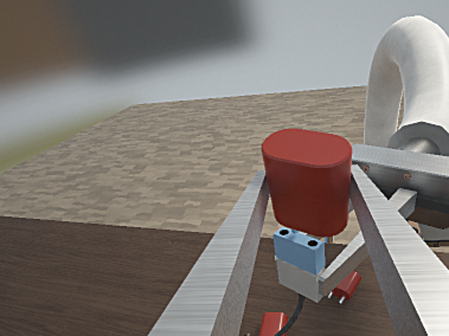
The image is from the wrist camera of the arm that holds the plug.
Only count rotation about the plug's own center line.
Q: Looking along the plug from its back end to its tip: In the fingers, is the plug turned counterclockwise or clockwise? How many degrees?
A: 25° clockwise
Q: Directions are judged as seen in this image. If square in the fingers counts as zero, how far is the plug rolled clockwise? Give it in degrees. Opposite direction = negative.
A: 25
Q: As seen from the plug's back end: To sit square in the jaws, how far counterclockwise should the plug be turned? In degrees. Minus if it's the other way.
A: 25
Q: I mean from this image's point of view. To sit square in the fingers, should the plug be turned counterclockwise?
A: yes
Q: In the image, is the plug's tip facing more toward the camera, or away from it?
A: away
